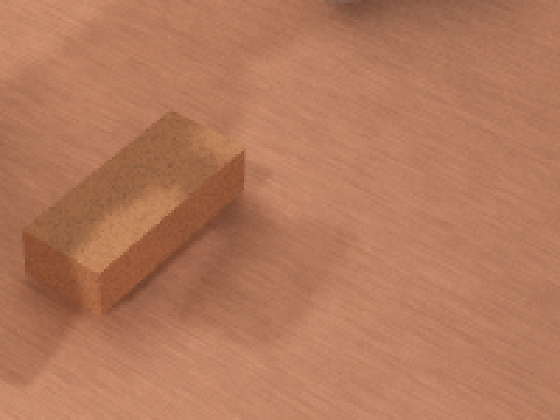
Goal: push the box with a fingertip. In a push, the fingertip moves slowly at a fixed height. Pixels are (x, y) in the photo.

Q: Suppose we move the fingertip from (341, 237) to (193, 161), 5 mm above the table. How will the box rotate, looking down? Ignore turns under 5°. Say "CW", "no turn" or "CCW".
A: CCW
